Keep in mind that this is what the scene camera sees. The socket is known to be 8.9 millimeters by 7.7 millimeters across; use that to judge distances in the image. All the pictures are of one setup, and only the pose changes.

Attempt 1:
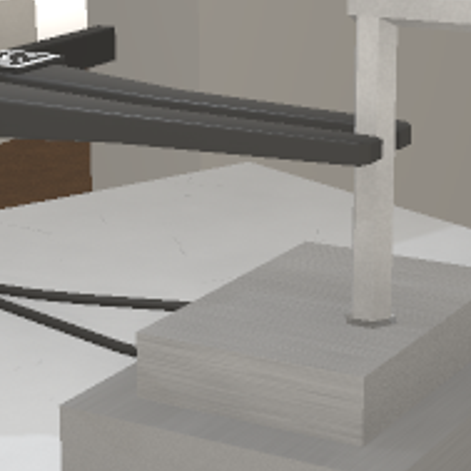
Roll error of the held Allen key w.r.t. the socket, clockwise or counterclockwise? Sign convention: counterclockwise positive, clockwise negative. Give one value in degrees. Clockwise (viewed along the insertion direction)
0
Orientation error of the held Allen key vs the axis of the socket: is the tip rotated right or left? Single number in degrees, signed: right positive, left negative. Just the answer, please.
0
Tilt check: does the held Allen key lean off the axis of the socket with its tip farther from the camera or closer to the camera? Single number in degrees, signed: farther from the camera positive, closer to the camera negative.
0
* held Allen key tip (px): (371, 316)

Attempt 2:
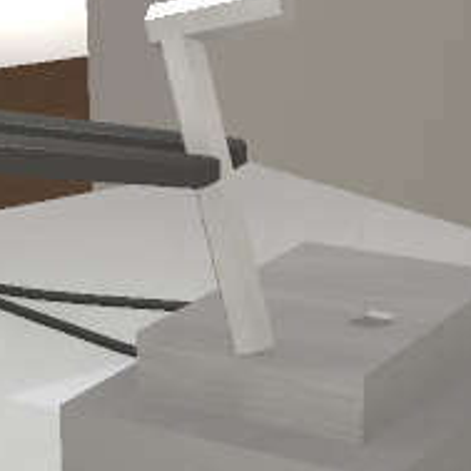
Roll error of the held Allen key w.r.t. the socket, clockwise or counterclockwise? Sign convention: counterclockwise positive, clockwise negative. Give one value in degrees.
+8
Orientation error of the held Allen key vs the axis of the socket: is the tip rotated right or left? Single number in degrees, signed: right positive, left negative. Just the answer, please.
+13
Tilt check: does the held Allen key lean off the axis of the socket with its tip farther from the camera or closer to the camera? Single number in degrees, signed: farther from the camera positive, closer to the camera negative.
-5
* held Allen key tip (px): (254, 350)

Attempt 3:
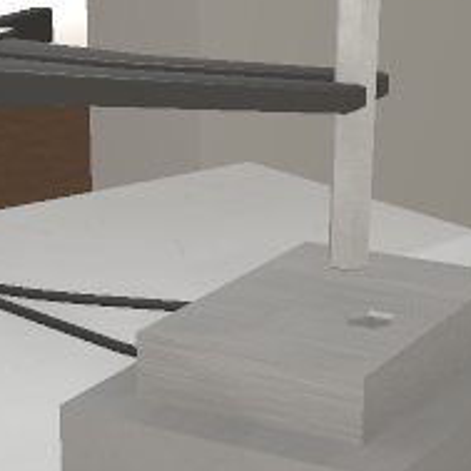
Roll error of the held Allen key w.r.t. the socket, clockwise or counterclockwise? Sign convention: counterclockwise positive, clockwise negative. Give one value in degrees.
+3
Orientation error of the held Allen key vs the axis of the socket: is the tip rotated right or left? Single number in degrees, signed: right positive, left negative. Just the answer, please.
-1
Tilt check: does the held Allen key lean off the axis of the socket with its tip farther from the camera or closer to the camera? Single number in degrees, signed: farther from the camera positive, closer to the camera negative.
+2
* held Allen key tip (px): (347, 265)

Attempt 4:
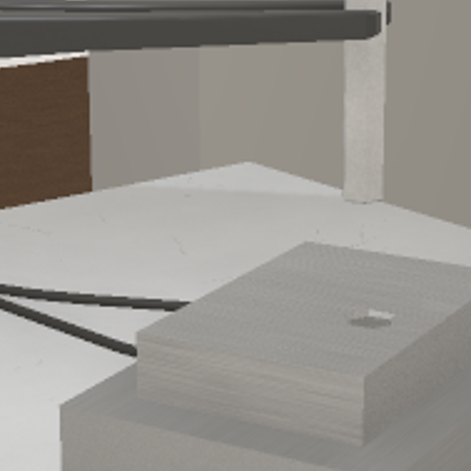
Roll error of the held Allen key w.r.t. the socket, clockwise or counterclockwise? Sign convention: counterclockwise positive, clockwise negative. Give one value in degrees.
+2
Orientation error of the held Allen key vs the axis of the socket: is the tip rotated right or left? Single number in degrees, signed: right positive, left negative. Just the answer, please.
0
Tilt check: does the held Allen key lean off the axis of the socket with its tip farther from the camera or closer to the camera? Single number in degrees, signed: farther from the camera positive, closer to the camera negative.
0
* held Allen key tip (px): (362, 199)

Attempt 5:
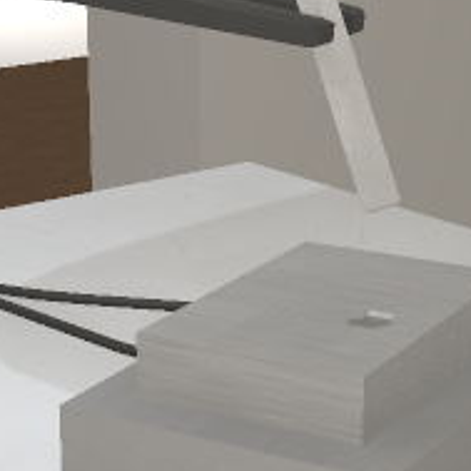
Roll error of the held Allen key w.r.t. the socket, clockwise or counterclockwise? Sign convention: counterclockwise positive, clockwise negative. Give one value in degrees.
0
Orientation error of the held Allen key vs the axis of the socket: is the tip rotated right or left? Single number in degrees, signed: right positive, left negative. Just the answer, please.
+19
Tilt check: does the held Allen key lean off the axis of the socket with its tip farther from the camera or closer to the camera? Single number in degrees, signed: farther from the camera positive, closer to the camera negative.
-11
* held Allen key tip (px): (382, 208)

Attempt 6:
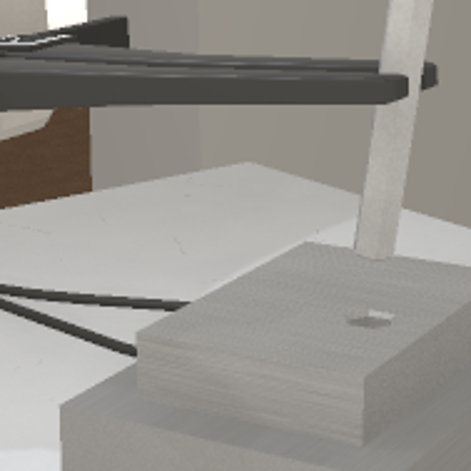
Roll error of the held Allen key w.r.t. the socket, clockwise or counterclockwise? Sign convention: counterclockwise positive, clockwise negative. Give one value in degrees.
0
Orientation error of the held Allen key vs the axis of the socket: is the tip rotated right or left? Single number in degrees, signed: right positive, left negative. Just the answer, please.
-7
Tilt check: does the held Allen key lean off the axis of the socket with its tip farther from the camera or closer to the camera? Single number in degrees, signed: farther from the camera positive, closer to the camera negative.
+5
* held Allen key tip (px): (373, 253)
